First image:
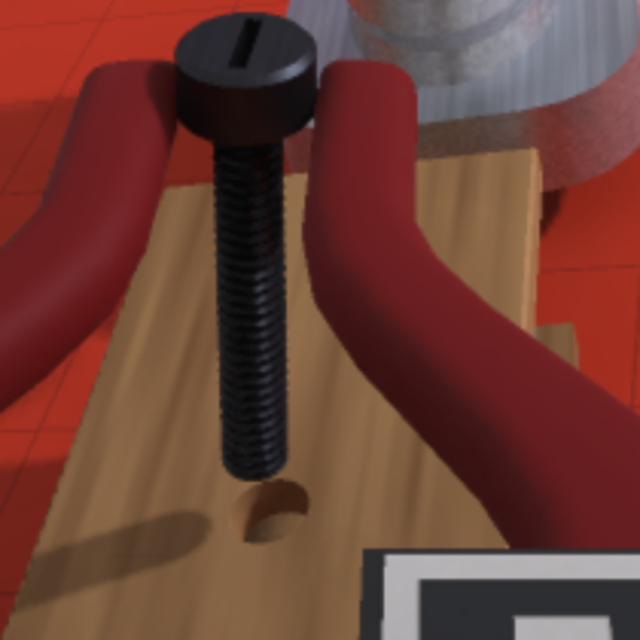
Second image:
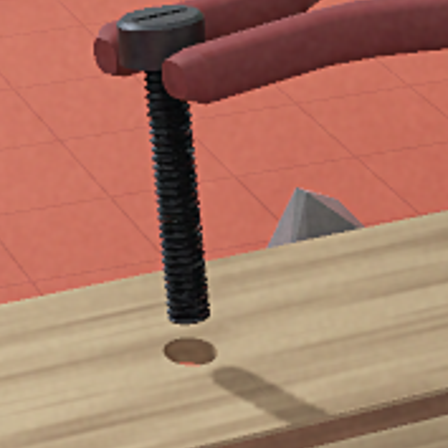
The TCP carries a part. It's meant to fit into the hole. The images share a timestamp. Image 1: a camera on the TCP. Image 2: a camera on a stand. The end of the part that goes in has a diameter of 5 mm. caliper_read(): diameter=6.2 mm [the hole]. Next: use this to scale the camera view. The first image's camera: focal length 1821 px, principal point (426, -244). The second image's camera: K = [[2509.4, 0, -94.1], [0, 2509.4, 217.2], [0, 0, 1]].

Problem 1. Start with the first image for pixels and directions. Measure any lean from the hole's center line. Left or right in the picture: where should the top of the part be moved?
Left
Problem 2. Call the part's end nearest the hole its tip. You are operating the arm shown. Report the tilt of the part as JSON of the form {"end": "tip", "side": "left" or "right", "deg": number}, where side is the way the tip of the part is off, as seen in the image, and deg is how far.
{"end": "tip", "side": "left", "deg": 12}
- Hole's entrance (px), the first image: (268, 510)
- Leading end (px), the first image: (255, 459)
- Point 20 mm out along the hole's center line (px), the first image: (204, 297)
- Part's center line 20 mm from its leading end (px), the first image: (249, 232)
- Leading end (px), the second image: (189, 317)
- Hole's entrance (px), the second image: (190, 351)
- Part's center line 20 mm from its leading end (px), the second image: (172, 147)
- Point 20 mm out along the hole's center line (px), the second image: (198, 194)
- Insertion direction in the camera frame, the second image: [0.01, 0.89, 0.47]
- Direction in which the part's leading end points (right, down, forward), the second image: [0.12, 0.95, 0.30]
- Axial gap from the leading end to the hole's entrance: 4.6 mm
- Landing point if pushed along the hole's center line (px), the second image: (187, 352)
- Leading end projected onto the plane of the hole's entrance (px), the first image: (269, 506)
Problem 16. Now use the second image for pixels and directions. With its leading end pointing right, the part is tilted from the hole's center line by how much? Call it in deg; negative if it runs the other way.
8
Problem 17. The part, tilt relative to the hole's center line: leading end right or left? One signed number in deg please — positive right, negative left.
8
